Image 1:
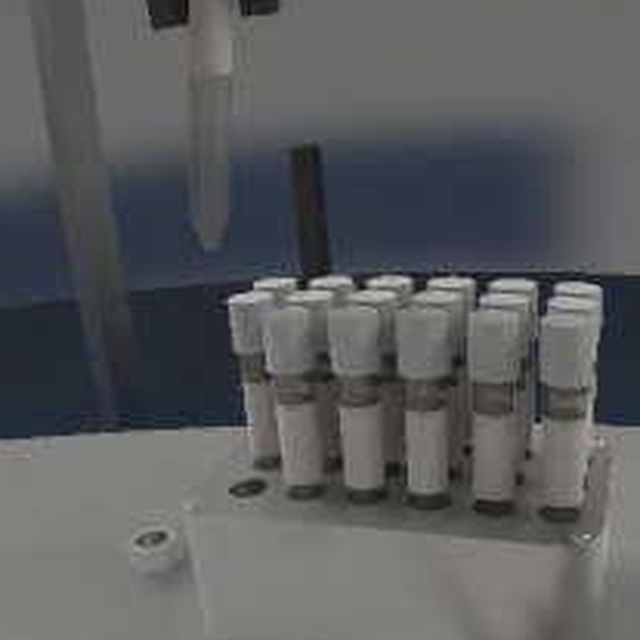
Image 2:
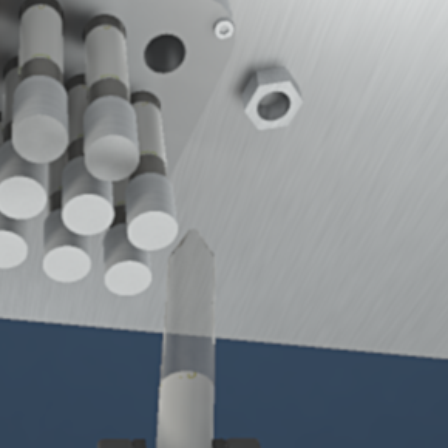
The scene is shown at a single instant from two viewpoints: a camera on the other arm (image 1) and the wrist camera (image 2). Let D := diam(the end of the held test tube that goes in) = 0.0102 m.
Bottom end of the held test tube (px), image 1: [210, 250]
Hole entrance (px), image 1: [248, 488]
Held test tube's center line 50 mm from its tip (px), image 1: [209, 51]
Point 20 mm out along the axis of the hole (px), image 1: [238, 420]
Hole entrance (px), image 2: [164, 54]
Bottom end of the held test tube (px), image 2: [193, 233]
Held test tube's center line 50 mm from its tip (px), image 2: [185, 414]
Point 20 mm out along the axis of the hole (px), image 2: [170, 100]
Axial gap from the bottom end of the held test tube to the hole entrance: 65.5 mm
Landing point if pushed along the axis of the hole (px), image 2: [170, 61]
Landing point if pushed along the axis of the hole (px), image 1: [243, 485]
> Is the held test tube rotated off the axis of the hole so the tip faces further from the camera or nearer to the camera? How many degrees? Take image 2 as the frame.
Further, 1°
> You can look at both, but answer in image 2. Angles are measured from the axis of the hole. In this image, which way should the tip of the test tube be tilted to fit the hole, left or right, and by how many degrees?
Left, 7 degrees
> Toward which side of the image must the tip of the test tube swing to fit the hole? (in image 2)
Left
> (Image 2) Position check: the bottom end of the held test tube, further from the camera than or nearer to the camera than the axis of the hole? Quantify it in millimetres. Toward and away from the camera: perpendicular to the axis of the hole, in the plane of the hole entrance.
Further, 2.3 mm
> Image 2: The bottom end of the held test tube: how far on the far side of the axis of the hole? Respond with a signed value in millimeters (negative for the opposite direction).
2.3
